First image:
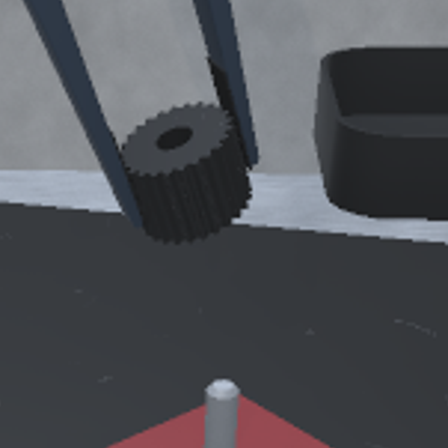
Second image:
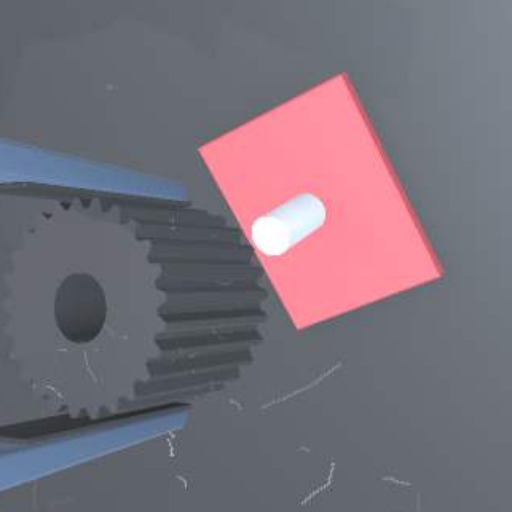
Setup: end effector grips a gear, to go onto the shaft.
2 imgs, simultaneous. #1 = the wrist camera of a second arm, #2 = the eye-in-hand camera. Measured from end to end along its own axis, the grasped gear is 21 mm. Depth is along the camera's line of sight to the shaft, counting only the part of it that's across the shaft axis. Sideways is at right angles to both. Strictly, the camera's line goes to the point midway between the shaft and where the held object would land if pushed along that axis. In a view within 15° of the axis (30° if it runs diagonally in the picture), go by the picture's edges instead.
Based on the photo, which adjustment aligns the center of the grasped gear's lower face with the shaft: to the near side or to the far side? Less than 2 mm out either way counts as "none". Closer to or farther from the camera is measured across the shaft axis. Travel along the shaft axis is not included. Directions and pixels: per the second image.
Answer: Far side

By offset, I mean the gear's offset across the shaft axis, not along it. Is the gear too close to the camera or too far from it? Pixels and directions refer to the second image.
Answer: Too close

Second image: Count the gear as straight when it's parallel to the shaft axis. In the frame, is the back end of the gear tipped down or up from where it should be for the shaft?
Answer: up
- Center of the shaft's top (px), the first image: [223, 385]
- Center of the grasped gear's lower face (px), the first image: [196, 207]
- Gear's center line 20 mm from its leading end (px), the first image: [175, 141]
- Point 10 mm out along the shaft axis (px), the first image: [225, 353]
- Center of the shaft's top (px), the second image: [266, 238]
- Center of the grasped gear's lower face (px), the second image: [190, 302]
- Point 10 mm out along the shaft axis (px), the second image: [242, 253]
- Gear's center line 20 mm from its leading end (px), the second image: [85, 307]
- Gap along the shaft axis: 47 mm
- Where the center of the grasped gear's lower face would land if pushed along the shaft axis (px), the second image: [318, 216]
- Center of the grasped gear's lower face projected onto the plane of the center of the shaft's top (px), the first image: [190, 365]
